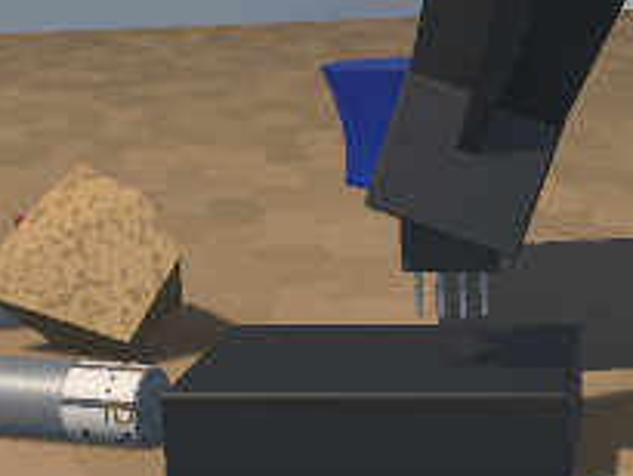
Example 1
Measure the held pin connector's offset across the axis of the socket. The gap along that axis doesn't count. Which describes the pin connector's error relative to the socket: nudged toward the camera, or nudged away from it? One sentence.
It's nudged toward the camera.
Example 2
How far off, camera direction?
20.8 mm too close to the camera.
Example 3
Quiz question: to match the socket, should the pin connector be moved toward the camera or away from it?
Away from it
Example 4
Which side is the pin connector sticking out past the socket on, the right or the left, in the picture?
right
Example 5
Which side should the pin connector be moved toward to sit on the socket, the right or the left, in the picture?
left
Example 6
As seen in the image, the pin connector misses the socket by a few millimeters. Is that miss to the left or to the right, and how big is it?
To the right, 1.7 mm
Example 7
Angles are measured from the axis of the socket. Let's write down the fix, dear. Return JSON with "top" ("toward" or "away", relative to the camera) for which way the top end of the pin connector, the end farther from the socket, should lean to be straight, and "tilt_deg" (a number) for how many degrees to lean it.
{"top": "away", "tilt_deg": 5.4}
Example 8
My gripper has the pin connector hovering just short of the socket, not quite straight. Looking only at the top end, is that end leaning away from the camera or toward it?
Toward the camera.
